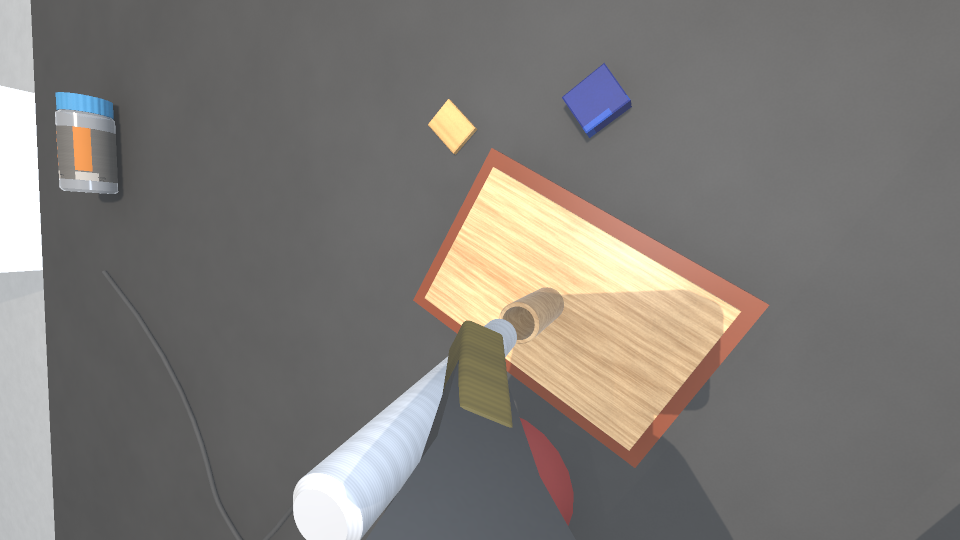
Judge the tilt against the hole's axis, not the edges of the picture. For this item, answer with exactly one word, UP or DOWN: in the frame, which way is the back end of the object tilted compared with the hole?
DOWN
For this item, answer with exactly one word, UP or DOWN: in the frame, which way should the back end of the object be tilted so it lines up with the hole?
UP
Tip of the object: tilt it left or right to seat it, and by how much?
Right by 4°
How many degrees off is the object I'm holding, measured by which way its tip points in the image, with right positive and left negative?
-4°
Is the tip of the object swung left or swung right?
It's swung left.
